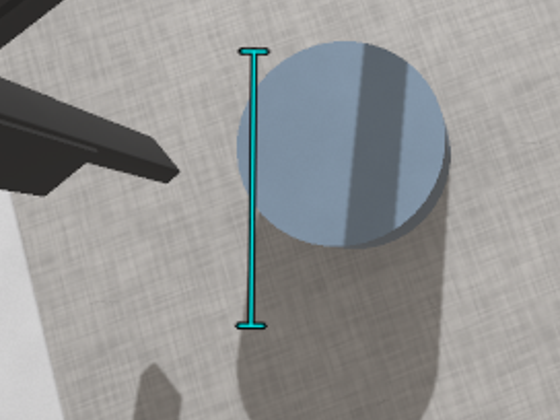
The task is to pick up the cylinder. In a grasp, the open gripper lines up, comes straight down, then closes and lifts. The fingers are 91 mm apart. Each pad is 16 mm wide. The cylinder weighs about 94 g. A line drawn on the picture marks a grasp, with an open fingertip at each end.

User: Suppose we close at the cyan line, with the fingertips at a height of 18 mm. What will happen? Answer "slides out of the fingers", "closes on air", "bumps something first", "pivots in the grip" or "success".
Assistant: slides out of the fingers
